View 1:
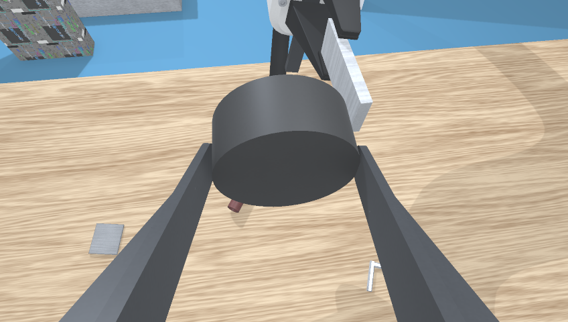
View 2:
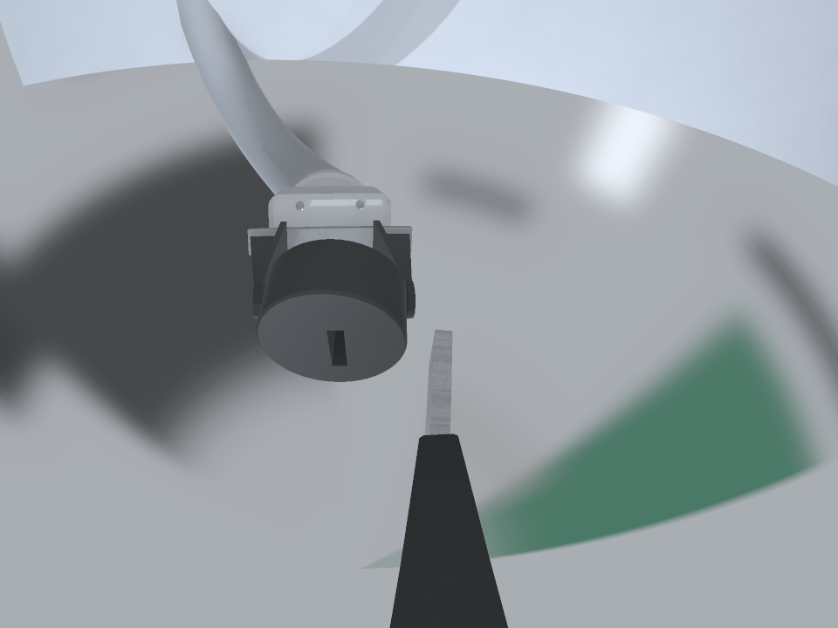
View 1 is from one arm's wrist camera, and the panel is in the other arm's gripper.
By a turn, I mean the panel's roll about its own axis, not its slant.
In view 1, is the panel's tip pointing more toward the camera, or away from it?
Toward
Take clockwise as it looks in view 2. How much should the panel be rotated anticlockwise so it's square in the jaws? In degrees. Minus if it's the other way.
7
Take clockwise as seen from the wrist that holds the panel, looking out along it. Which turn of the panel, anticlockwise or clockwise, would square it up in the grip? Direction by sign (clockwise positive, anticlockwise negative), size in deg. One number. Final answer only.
-7
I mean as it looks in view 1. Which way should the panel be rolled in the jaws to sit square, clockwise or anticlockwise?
Clockwise
